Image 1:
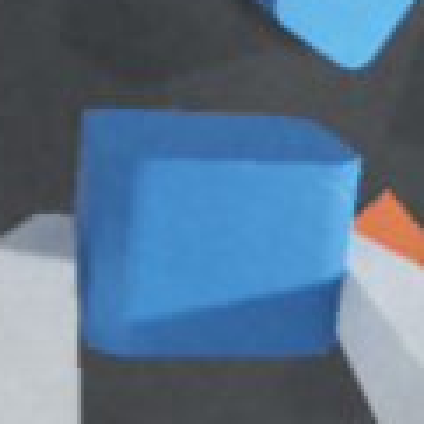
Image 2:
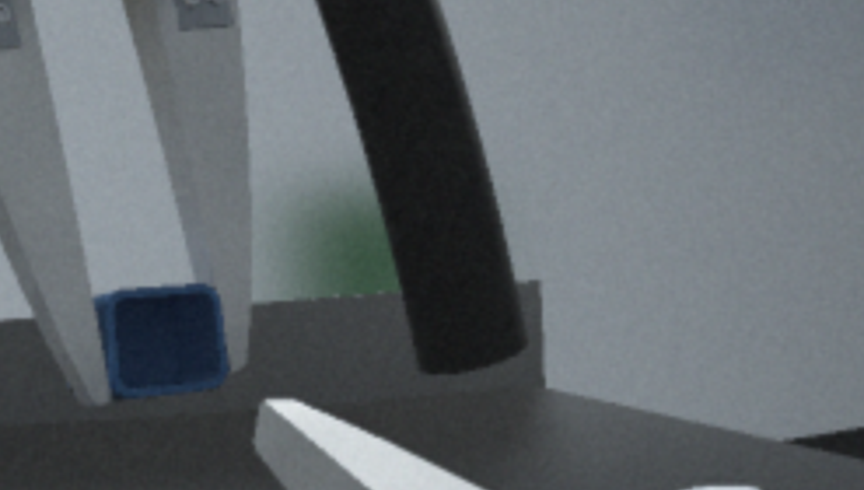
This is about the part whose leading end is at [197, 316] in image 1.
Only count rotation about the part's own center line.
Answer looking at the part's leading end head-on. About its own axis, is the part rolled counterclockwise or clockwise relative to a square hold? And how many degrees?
7° clockwise

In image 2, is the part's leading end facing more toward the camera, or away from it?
Toward

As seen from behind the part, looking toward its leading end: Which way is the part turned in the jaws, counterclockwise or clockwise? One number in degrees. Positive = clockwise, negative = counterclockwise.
-7

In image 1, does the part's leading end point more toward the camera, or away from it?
Away
